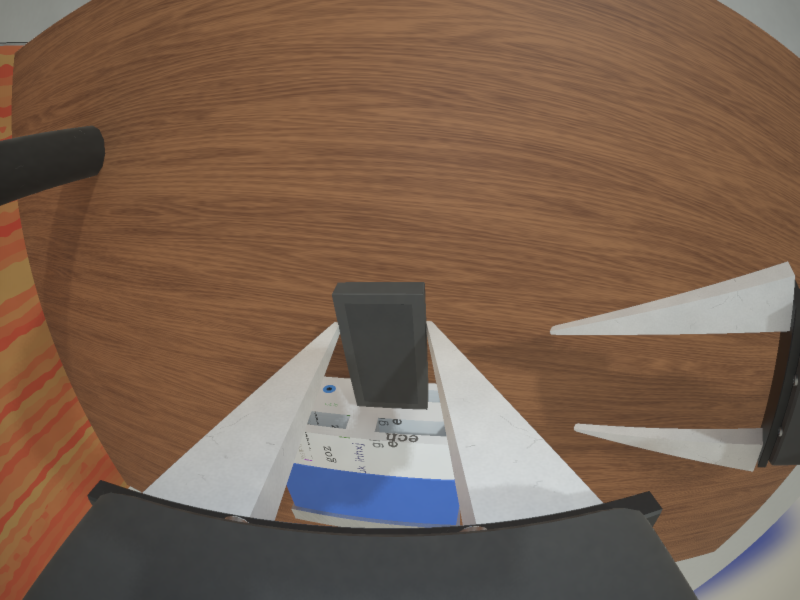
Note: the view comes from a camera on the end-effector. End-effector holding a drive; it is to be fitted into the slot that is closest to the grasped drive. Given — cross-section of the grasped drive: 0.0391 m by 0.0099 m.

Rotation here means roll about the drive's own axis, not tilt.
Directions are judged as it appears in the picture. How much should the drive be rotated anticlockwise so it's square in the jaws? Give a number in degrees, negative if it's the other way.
7
